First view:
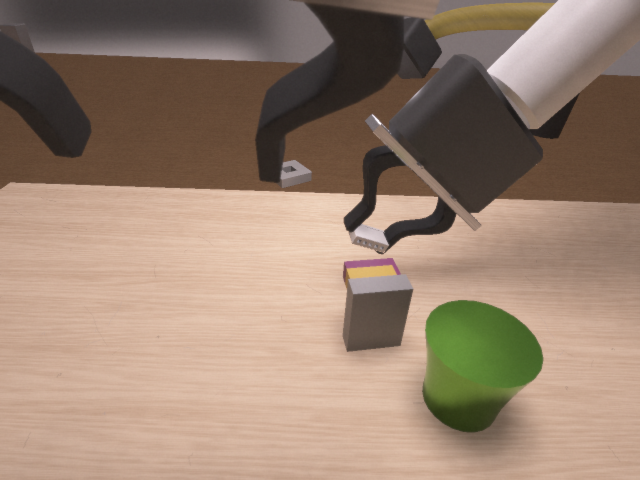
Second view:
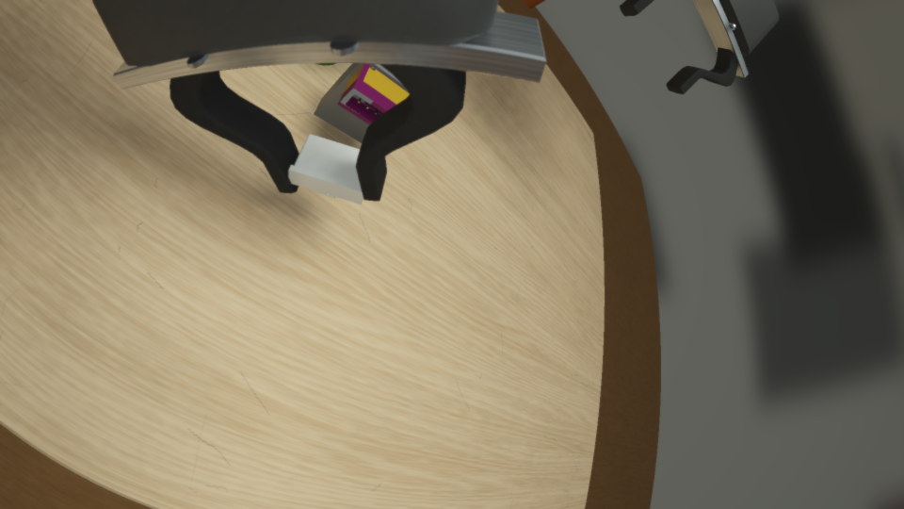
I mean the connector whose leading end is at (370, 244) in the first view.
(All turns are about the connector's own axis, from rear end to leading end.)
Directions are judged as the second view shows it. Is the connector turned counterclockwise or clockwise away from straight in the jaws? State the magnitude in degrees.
Clockwise, 20°
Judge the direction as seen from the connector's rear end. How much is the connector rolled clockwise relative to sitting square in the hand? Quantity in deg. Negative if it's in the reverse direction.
20
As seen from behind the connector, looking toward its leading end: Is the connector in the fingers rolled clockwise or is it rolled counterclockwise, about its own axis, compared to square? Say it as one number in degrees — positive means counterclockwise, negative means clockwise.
-20
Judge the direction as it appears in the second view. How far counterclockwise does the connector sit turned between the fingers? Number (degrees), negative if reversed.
-20
